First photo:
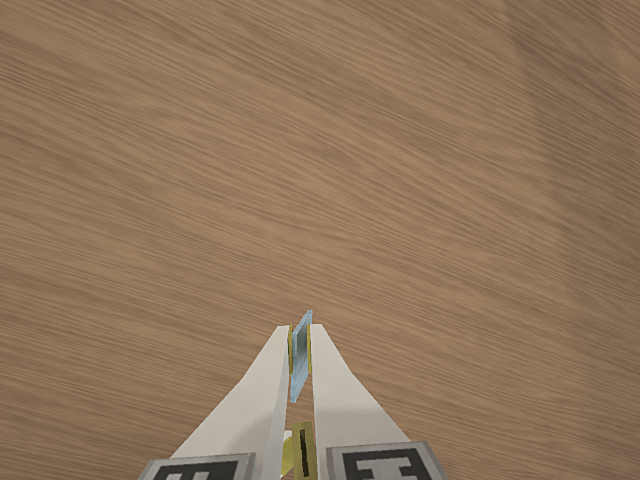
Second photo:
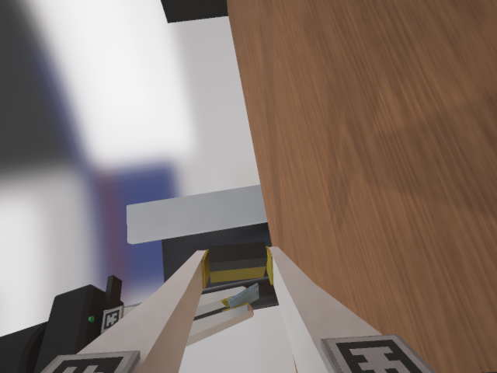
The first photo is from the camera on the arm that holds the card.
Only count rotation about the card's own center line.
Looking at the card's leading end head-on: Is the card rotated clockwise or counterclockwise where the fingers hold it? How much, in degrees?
Counterclockwise, 17°
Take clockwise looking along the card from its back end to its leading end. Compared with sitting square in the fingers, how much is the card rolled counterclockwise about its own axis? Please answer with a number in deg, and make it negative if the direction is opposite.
-17
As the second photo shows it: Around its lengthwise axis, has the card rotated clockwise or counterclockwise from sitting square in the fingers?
Counterclockwise
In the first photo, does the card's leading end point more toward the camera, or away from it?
Away
